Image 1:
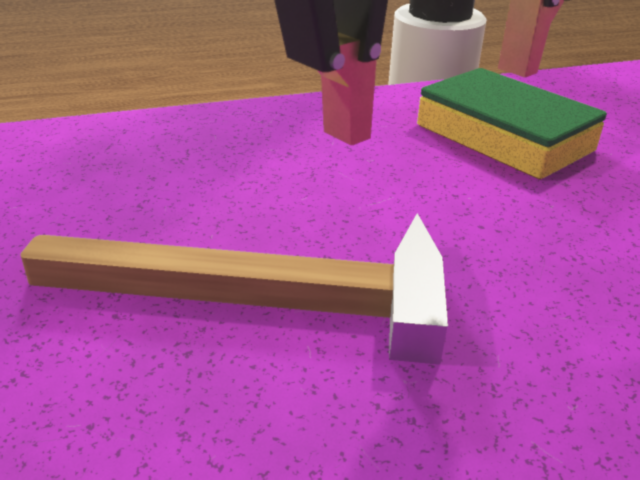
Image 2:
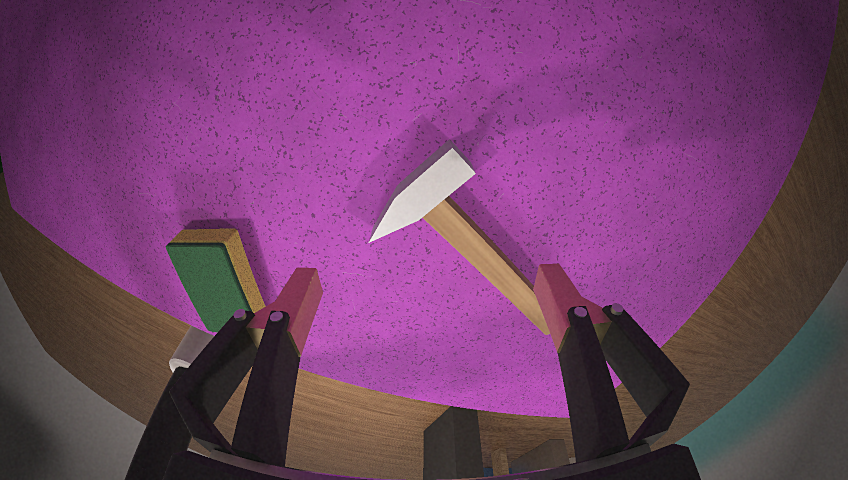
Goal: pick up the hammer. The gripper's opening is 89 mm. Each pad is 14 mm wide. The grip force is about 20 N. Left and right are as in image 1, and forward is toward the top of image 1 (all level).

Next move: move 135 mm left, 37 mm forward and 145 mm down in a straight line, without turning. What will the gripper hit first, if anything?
The table
